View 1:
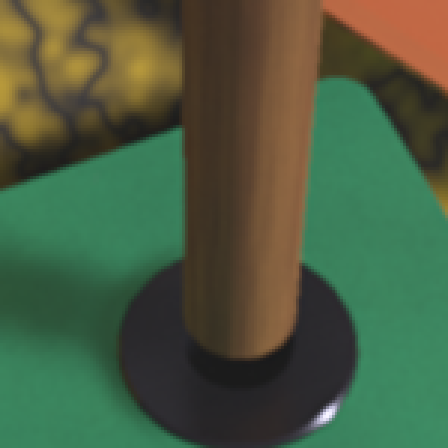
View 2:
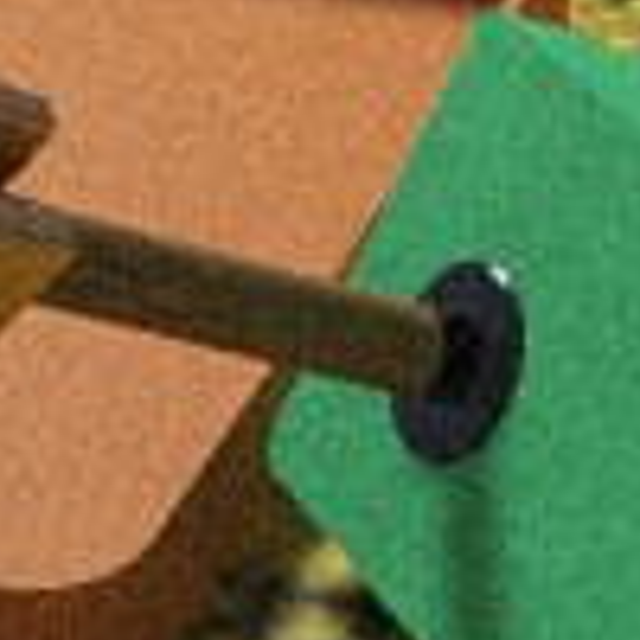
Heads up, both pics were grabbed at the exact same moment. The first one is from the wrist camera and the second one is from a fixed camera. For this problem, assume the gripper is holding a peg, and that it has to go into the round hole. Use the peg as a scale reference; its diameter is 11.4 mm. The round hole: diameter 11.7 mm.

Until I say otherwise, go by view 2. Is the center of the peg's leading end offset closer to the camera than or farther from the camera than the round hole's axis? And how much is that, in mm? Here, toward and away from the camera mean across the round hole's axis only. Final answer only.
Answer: Closer, 0.1 mm
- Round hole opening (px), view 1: [238, 343]
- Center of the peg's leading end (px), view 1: [239, 312]
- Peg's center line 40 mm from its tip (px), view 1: [251, 21]
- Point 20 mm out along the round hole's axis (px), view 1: [244, 222]
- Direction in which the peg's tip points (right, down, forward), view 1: [-0.02, 0.41, 0.91]
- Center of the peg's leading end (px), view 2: [415, 351]
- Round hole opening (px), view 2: [450, 360]
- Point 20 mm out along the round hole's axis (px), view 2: [318, 325]
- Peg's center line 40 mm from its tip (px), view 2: [137, 279]
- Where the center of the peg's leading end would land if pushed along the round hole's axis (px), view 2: [451, 361]
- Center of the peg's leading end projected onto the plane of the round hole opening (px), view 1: [237, 343]
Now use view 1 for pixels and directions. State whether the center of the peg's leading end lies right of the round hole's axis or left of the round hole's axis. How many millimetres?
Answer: Left, 0.1 mm
